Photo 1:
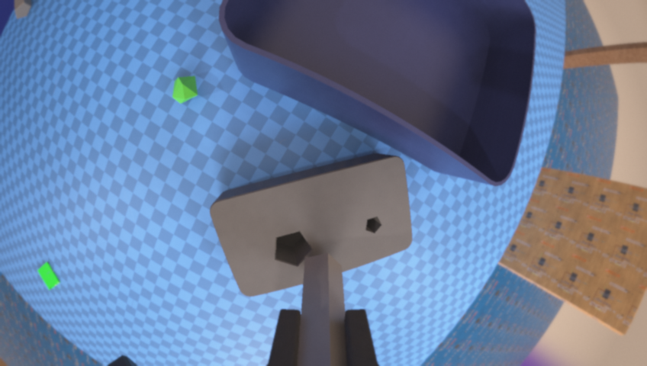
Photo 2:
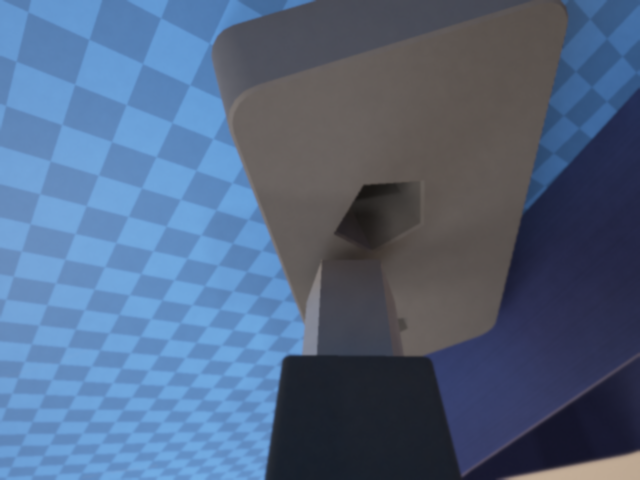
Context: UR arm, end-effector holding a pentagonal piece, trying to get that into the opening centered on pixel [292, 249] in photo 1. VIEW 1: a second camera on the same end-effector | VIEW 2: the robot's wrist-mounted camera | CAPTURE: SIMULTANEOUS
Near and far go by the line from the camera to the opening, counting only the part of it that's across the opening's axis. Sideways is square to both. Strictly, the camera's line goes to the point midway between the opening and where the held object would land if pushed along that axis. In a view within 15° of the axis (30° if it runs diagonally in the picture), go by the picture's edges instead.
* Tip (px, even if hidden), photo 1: (321,265)
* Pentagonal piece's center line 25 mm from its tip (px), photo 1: (321,301)
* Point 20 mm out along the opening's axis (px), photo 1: (296,266)
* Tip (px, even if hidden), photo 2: (350,288)
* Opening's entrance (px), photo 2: (383,217)
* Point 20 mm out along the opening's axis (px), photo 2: (420,283)
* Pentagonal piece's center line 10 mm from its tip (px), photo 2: (351,317)
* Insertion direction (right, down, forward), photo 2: [-0.27, -0.69, 0.67]
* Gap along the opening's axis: 6.4 mm
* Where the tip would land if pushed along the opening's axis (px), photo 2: (342,269)
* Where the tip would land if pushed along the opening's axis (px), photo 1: (319,260)
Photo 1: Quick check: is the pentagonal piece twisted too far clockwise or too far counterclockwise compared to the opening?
counterclockwise
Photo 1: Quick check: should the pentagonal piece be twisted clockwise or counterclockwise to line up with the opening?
clockwise
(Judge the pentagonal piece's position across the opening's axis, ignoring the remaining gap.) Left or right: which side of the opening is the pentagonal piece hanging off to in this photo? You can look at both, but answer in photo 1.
right
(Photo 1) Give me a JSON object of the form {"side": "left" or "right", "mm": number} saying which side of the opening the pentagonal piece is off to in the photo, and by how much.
{"side": "right", "mm": 12.8}
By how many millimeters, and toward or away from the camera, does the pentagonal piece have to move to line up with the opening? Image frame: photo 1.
12.6 mm toward the camera.
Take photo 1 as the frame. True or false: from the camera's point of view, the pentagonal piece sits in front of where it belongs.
False
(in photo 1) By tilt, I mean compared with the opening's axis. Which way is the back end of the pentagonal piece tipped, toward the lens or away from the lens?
Away from the lens
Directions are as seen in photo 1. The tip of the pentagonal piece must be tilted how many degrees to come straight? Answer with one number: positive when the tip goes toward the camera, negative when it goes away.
-14°
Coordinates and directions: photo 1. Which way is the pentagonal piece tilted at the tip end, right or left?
Right
